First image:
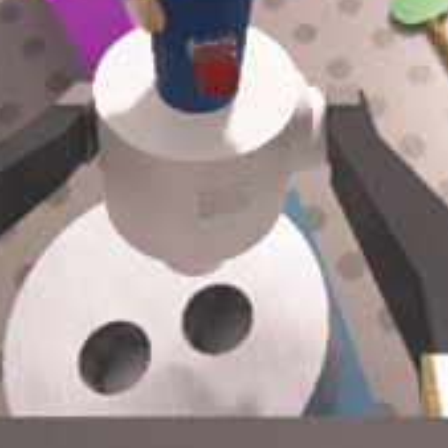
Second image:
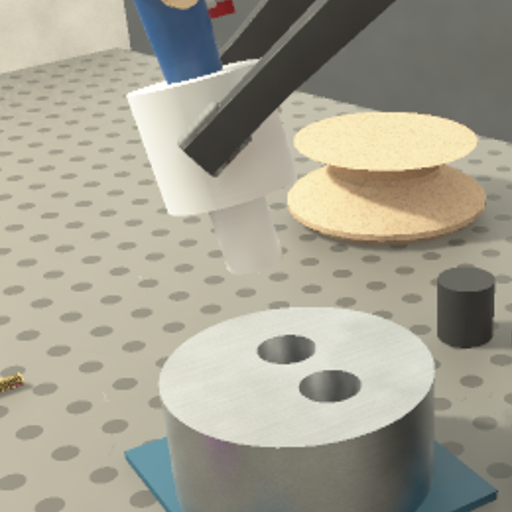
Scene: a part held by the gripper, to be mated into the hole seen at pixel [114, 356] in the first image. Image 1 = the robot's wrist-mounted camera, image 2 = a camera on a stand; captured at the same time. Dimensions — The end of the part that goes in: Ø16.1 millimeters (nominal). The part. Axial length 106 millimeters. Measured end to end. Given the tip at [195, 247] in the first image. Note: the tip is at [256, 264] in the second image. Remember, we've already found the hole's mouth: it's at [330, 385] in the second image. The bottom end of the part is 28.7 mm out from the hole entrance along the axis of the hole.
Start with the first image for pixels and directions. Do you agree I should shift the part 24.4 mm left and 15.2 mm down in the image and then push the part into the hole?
Not yet. Tilt the part's rear end 12 deg left and 11 deg down in the image, pivoting on its tip. Then make that move, and slide it straight in.
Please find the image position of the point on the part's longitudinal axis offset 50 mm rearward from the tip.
[197, 94]
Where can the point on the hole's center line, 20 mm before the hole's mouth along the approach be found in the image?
[89, 330]
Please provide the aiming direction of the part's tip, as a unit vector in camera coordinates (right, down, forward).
[-0.12, 0.72, 0.68]
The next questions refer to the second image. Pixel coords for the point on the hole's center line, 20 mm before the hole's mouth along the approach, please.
[326, 323]
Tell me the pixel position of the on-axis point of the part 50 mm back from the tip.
[198, 88]
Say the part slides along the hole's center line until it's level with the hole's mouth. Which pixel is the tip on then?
[264, 351]
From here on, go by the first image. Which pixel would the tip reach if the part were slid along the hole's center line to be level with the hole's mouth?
[220, 292]
